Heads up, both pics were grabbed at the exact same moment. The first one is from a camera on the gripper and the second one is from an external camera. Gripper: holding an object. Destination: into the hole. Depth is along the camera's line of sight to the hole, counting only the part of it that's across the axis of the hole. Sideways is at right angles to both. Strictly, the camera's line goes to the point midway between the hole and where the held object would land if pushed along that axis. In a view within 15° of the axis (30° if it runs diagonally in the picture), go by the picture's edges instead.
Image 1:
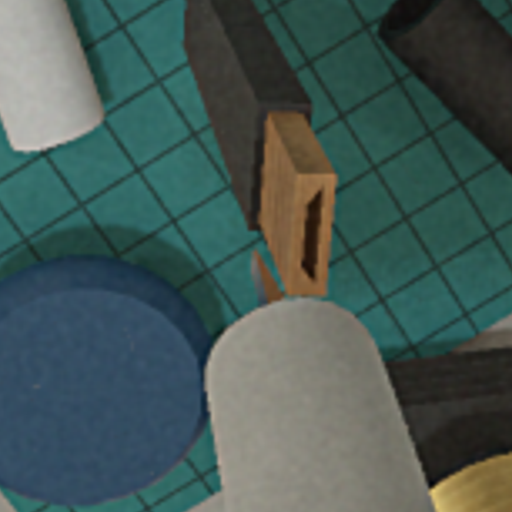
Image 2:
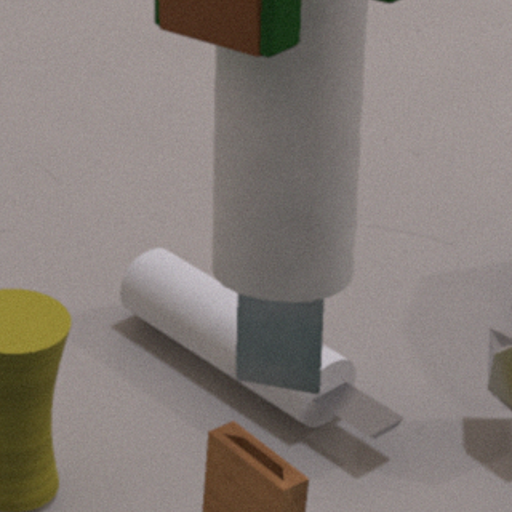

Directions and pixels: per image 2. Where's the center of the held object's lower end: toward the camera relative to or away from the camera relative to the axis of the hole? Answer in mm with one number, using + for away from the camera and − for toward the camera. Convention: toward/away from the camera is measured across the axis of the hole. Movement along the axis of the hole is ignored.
+6.3

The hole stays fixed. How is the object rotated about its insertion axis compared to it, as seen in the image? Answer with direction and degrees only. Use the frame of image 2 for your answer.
counterclockwise 32.8 degrees

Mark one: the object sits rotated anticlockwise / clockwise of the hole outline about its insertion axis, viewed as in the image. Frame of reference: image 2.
anticlockwise

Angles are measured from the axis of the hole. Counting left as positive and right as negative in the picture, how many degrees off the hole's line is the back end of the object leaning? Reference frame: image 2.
3.0°

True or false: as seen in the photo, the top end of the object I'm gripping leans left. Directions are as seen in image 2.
True

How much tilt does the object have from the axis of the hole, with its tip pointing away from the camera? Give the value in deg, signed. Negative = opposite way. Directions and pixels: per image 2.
-4.4

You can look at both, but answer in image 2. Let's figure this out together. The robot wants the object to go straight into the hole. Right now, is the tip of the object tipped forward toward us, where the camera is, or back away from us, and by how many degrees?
Forward toward us, 4.4 degrees.

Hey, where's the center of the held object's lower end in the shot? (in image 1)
[272, 287]

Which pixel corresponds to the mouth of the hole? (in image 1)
[311, 236]

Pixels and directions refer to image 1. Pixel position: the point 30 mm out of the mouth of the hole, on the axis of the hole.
[365, 354]

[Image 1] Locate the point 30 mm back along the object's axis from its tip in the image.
[313, 447]

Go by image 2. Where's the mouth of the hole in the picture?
[257, 454]

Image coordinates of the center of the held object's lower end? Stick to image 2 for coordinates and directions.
[278, 384]

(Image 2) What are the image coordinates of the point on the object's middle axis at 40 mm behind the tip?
[287, 122]

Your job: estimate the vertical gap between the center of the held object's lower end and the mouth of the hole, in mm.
7.8 mm

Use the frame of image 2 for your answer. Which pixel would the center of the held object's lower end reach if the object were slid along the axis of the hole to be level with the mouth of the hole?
[274, 429]

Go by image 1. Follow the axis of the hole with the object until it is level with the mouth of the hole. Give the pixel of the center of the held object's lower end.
[261, 259]
